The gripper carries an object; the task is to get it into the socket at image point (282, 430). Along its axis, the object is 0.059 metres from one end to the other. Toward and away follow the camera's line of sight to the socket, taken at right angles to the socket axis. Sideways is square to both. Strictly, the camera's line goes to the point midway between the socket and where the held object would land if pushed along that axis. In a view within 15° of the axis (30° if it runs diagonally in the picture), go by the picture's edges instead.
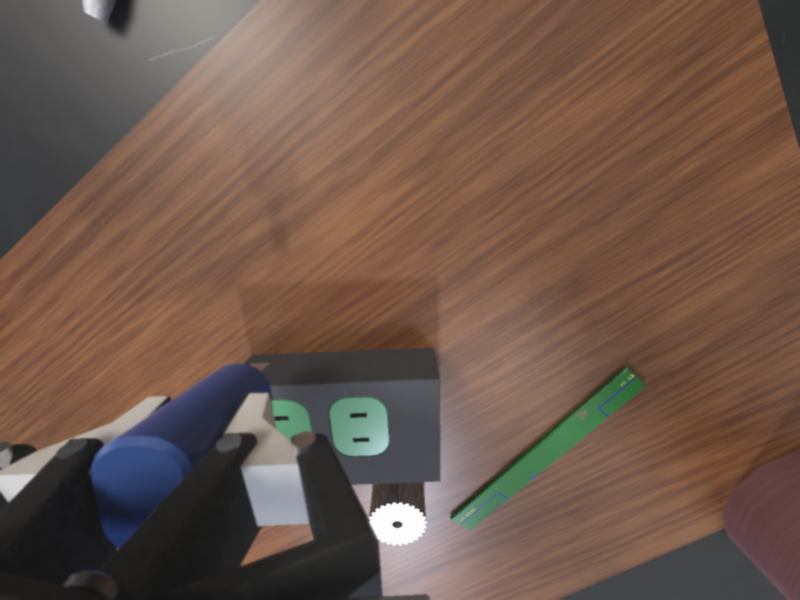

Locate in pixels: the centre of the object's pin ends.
(263, 381)
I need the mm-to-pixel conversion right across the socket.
2.4
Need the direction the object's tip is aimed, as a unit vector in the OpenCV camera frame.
[-0.05, -0.17, 0.98]
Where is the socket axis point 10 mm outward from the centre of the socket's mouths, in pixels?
(273, 448)
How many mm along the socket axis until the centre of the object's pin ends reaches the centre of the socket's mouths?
8 mm
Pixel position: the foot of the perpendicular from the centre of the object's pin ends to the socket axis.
(275, 445)
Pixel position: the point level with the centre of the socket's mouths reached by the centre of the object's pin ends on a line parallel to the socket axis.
(271, 369)
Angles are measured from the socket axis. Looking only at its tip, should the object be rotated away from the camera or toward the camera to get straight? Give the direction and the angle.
Toward the camera, 9°
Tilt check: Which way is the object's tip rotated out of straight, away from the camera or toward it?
The tip is rotated 9° away from the camera.
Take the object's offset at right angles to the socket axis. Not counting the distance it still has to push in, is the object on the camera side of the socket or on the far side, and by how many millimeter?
On the camera side, 24 mm.
